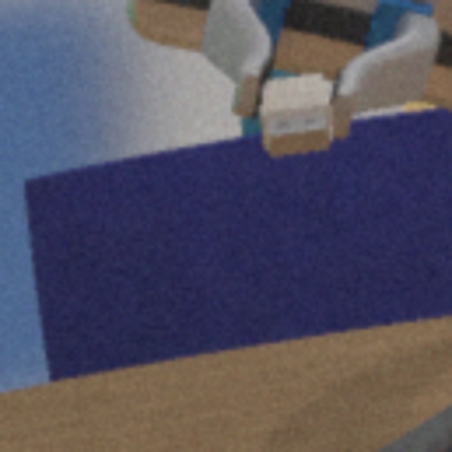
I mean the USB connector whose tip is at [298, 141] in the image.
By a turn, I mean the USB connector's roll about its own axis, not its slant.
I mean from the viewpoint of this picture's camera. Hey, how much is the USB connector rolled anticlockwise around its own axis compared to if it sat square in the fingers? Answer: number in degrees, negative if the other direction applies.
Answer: 18
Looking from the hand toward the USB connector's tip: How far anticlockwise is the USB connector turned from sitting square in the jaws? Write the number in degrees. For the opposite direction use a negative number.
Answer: -18
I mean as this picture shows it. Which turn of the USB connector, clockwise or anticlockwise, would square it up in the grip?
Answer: Clockwise
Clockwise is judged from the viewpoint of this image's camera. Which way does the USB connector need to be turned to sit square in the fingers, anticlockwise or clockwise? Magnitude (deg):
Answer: Clockwise, 18°
